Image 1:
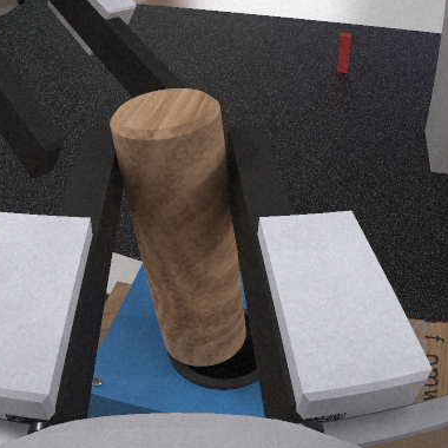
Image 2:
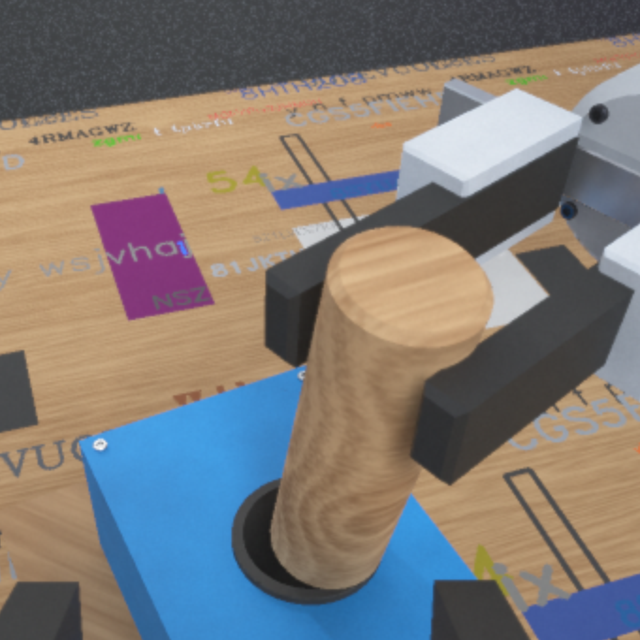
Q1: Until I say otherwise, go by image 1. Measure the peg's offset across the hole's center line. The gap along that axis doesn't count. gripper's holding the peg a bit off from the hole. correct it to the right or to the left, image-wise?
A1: to the right

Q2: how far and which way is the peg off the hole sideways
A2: 7.0 mm left

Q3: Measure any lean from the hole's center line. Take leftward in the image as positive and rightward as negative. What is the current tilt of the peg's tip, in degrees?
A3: -8°

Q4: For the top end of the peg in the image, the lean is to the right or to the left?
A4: left

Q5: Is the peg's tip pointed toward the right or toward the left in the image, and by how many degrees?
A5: Toward the right, 8°

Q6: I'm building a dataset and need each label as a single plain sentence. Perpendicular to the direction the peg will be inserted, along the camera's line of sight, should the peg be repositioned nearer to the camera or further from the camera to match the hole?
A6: It should be repositioned further from the camera.

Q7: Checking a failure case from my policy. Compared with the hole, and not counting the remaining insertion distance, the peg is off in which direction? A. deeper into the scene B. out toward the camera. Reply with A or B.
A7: B
